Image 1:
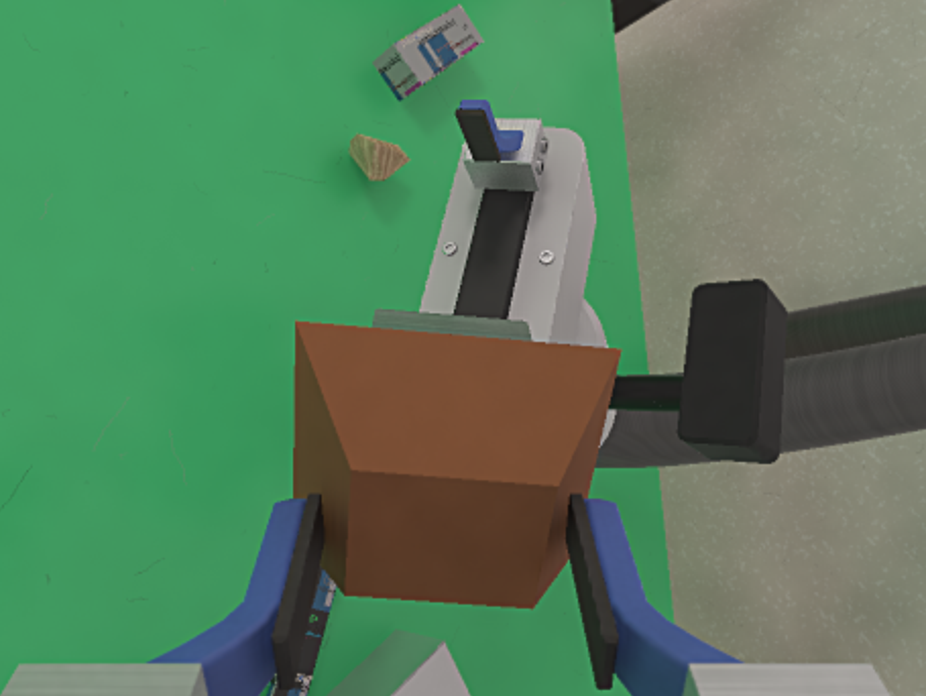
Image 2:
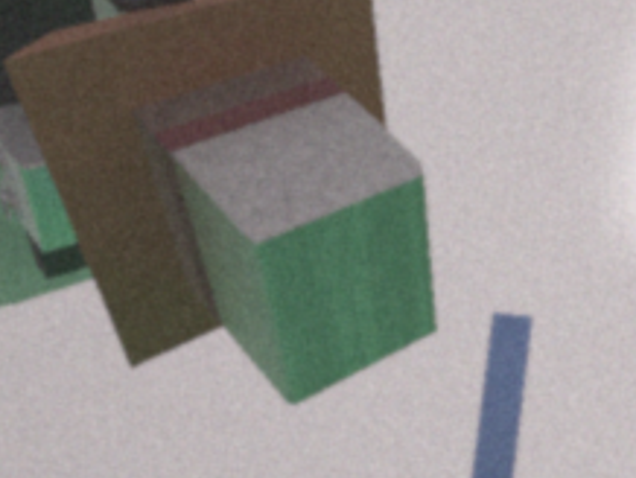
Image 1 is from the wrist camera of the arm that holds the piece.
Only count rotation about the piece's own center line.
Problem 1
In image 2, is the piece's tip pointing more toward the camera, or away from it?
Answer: toward

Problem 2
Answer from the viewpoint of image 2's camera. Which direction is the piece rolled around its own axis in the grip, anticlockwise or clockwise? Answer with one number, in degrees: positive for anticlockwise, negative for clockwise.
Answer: 6
